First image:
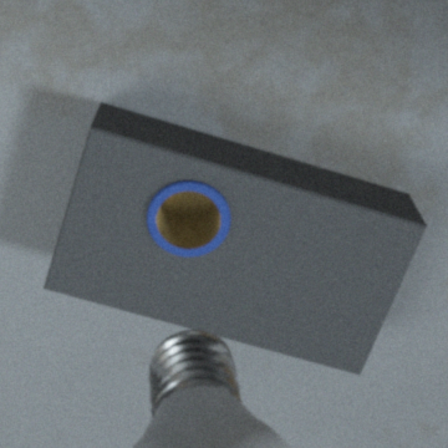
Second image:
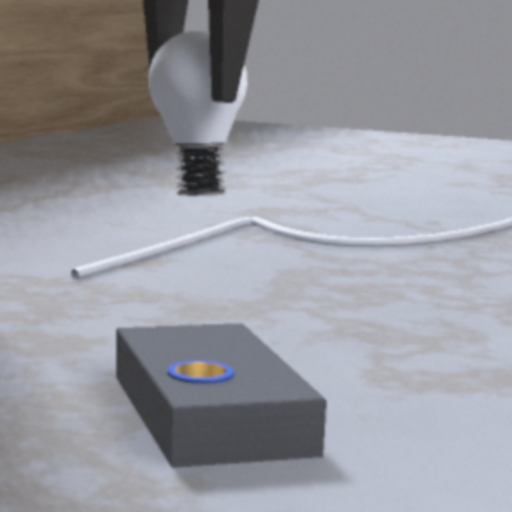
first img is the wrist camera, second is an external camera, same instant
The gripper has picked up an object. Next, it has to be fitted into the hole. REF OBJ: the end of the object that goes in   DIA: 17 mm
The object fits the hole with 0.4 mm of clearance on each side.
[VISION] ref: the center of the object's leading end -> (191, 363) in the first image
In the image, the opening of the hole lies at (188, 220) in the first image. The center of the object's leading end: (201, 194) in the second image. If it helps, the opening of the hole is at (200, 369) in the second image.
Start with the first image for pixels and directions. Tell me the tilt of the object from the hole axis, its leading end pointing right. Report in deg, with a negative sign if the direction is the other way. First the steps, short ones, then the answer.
Leading end at (191, 363)
10 mm back along its center line: (195, 399)
If it were straight, that would be at (189, 399)
The difference has a component of 5.9 px right
At about 5.42 px/mm, that's 5.9 / 5.42 = 1.1 mm
Its rear end leans asin(1.1 / 10) = 6° that way, so its leading end points left
So: -6
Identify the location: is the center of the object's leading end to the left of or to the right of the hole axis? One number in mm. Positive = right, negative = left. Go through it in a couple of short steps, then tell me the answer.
Leading end at (191, 363), hole at (188, 220)
Gap along the axis ≈ 60.4 mm
Pushed straight in, it lands at (196, 218)
Its miss has a component of 8.1 px right
Scale that way ≈ 3.66 px/mm
Offset = 8.1 / 3.66 = 2.2 mm
So: 2.2
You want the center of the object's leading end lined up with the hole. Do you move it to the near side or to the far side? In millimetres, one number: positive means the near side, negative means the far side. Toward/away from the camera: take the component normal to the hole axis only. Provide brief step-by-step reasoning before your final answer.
The first image: leading end at (191, 363), hole at (188, 220)
The second image: leading end at (201, 194), hole at (200, 369)
Let g be the gap along the axis, d the offset away from the first image's camera, and s the offset to the right in the first image
s ≈ 2.2 mm
In the first image it looks 27.6 mm out along the axis: 0.47 g + 0.88 d - 0.01 s = 27.6
In the second image it looks 58.1 mm out along the axis: 0.95 g + 0.15 d + 0.26 s = 58.1
Solving: g = 60.7 mm, d = -1.0 mm
So: -1.0
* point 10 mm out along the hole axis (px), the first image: (187, 238)
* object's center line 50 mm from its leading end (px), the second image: (196, 38)
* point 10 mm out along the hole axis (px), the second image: (201, 341)
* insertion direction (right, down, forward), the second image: [-0.04, 0.96, 0.29]
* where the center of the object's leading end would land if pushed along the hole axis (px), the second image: (196, 368)
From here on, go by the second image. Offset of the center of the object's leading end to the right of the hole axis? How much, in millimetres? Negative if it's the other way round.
-1.7
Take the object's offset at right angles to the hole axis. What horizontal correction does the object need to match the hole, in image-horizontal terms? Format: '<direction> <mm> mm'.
right 1.7 mm
